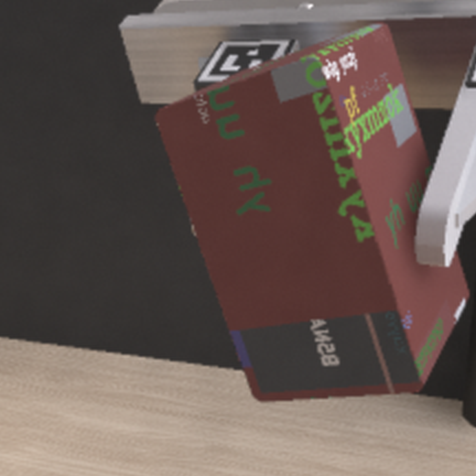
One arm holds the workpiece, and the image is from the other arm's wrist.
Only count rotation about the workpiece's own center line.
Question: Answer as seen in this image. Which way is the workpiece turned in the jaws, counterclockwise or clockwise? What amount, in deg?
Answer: 18° counterclockwise

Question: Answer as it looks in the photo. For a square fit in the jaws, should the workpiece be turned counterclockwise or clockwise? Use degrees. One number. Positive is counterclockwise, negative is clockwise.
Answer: -18

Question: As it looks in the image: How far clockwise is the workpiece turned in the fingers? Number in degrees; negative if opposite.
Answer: -18
